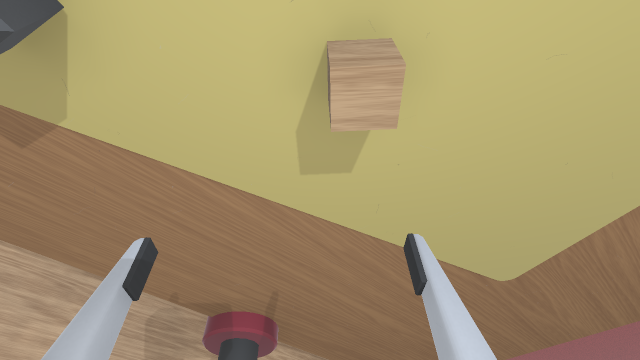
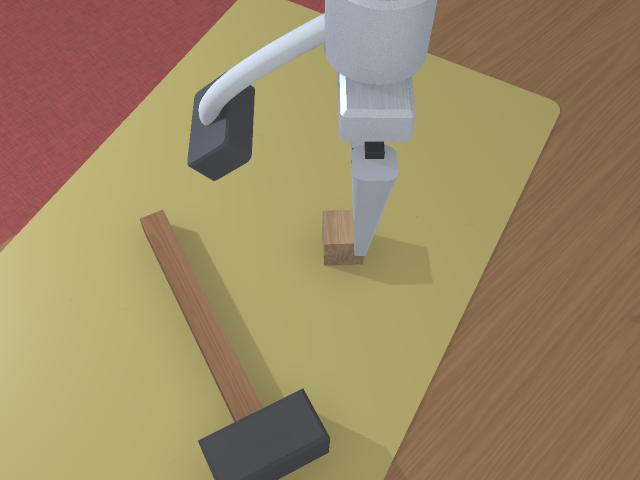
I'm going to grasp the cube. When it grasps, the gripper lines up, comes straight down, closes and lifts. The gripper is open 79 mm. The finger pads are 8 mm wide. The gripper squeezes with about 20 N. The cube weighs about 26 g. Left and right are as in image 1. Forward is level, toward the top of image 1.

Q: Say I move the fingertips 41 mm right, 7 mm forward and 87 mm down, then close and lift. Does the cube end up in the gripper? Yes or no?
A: Yes
